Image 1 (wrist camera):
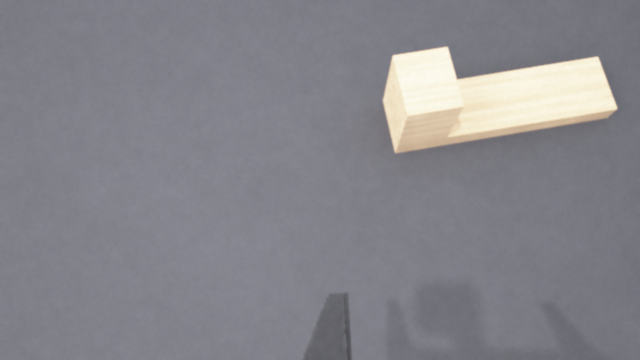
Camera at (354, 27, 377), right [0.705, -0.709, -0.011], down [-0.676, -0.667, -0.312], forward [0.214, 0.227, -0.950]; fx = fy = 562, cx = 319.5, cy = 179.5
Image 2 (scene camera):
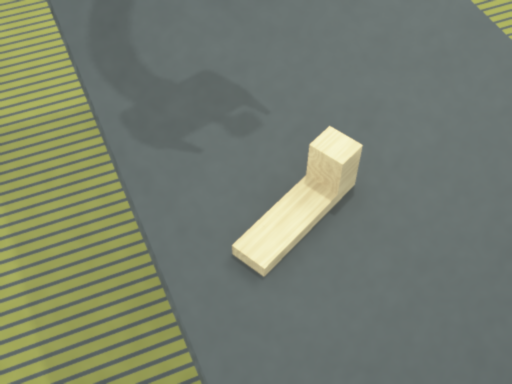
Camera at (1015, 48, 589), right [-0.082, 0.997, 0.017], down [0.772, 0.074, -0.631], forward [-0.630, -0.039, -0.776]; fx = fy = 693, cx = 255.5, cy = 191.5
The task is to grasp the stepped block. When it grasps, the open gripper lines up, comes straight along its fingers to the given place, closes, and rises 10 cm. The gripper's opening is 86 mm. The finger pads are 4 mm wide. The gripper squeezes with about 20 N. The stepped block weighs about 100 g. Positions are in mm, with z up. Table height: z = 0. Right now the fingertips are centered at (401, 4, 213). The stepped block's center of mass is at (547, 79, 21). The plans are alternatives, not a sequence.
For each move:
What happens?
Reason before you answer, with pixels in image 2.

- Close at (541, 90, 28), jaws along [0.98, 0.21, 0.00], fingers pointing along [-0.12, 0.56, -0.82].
Open fingertips: (315, 153) and (331, 215)
Their height above the table: 28 mm
Way in: clear.
The fingers overlap it by 24 mm from their tips.
They meet a corner or a slope.
That's too steep for friction to hold.
Answer: It slips out as the fingers close.

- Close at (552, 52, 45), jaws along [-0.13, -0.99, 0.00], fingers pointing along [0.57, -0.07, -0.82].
Open fingertips: (247, 171) and (329, 185)
Their height above the table: 45 mm
Way in: a finger hits the stepped block at (339, 162).
Answer: A finger hits the stepped block on the way in.
